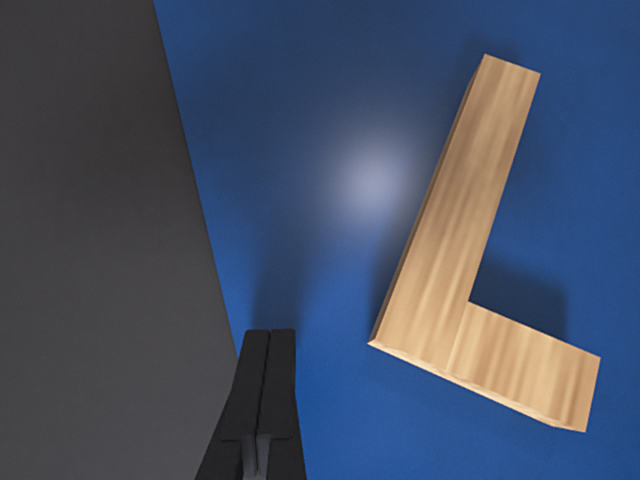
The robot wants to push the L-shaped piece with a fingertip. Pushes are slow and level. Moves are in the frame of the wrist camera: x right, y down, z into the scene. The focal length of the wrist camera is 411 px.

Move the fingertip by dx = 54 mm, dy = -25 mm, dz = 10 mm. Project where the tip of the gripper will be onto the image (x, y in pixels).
(457, 251)

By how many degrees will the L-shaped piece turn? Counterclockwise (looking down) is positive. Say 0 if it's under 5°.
24
